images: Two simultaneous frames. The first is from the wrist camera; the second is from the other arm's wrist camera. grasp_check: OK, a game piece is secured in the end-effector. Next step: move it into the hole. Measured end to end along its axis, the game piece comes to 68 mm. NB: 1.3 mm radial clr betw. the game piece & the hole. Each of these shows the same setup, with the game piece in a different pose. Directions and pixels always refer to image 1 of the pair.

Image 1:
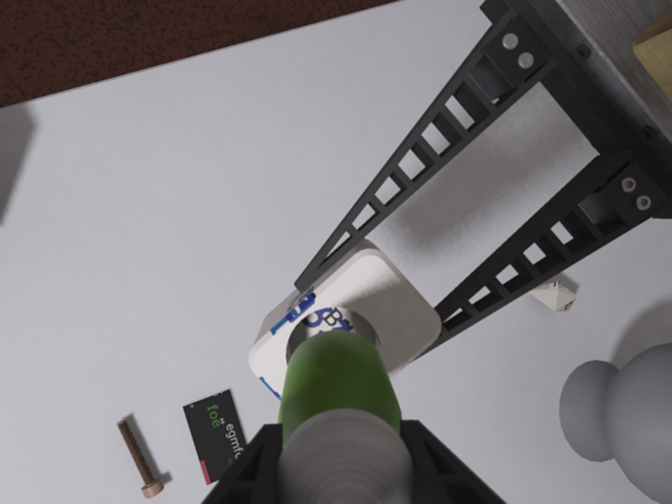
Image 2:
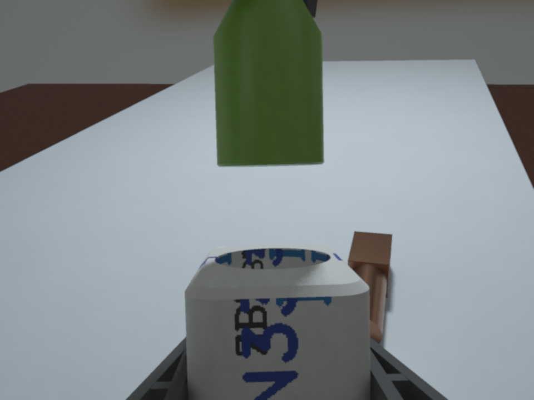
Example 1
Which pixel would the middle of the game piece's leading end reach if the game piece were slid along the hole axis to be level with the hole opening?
(333,354)
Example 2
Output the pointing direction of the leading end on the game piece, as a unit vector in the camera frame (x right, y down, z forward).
[-0.03, -0.11, 0.99]

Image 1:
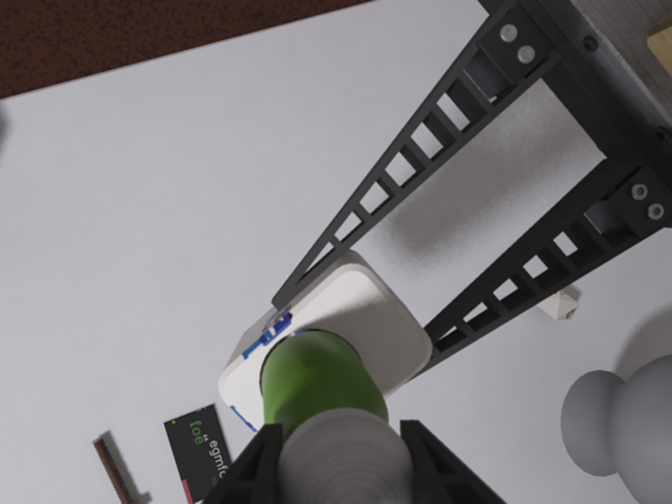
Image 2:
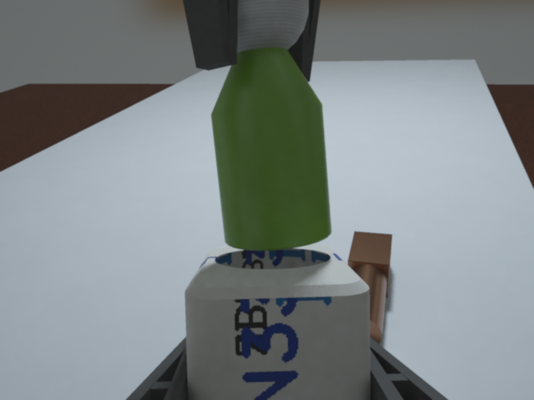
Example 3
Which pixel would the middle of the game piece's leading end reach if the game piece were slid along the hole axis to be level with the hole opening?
(312,373)
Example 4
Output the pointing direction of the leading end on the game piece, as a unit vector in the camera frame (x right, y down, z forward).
[-0.14, -0.10, 0.98]

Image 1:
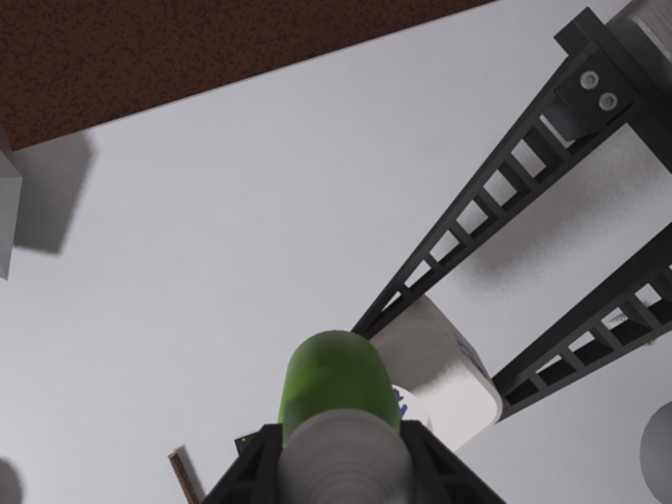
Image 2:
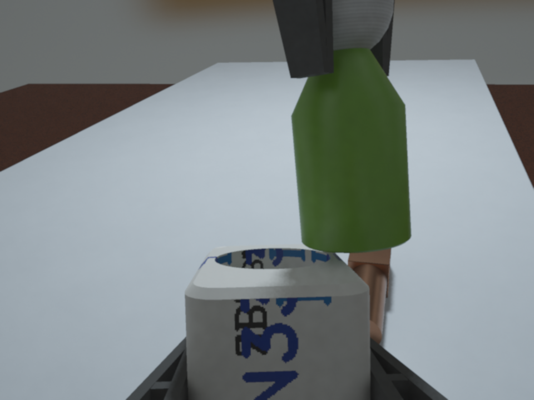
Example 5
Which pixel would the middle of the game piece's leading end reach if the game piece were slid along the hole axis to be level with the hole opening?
(337,373)
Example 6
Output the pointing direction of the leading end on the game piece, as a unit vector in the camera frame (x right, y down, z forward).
[-0.03, -0.11, 0.99]

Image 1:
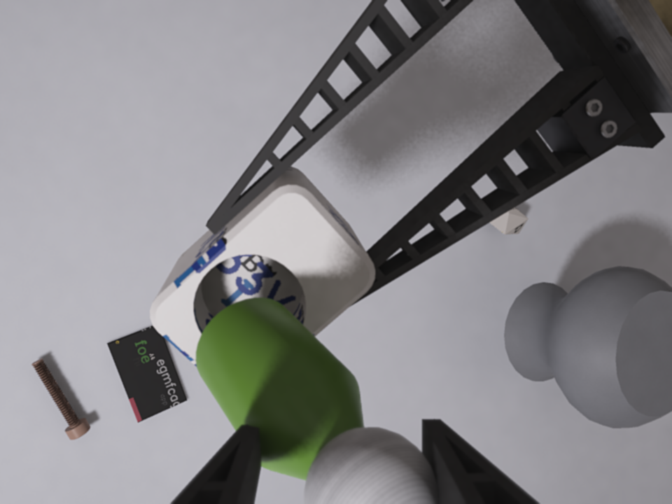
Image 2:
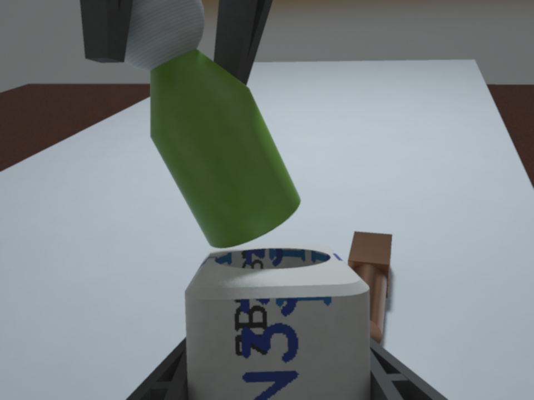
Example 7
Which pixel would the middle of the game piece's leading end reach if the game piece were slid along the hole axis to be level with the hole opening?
(248,331)
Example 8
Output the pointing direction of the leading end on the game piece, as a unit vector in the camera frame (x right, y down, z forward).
[-0.52, -0.37, 0.77]

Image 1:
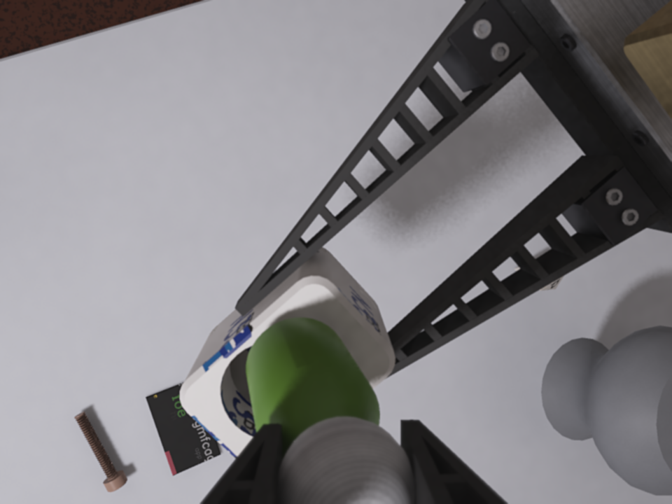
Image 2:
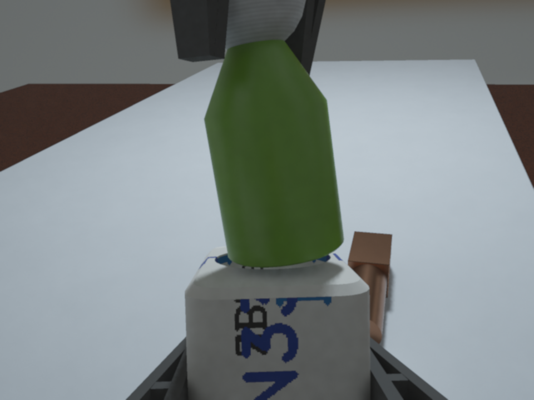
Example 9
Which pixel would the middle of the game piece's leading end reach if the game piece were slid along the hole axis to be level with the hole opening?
(297,359)
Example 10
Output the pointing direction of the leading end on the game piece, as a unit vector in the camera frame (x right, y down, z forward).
[-0.22, -0.21, 0.95]

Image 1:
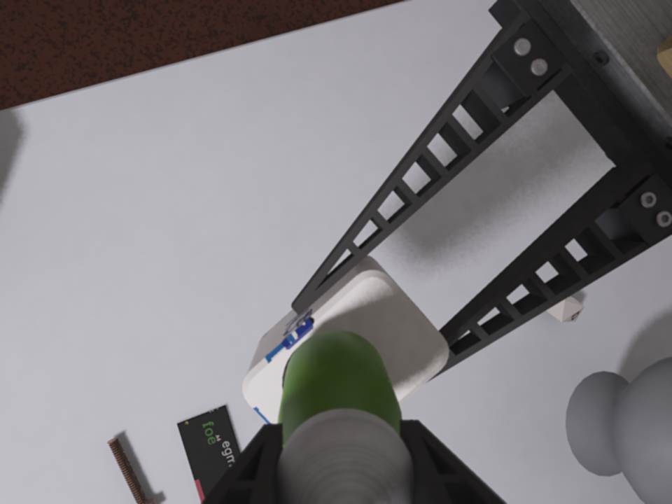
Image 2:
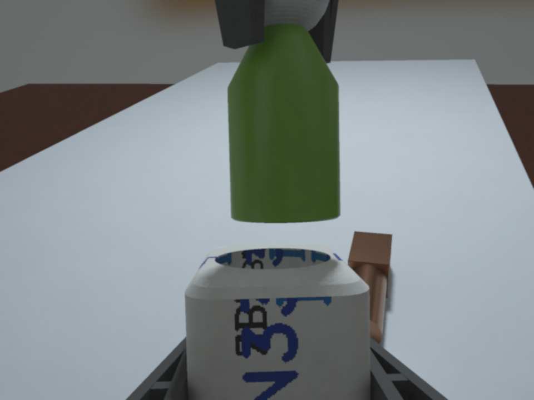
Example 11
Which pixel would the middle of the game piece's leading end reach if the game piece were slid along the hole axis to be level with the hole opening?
(334,366)
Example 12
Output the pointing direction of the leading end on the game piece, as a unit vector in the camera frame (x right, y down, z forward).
[-0.03, -0.11, 0.99]
